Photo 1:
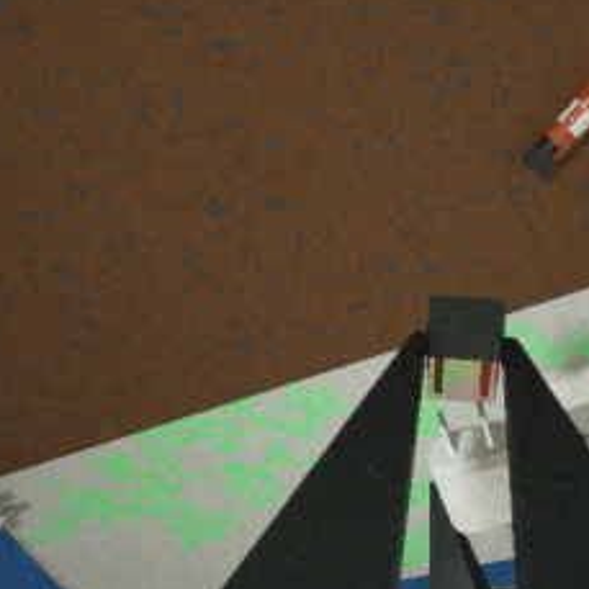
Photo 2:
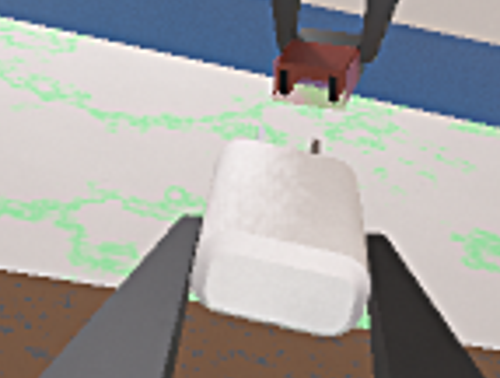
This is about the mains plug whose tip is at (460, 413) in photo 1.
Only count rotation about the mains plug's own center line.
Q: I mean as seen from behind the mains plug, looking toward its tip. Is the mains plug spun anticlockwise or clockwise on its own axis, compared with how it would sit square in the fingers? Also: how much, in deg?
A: clockwise, 8.1°
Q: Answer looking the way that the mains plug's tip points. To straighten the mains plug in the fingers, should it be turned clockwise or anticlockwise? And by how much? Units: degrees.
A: anticlockwise, 8.1°
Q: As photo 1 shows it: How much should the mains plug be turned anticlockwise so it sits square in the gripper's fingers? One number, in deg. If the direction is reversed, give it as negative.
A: -8.1
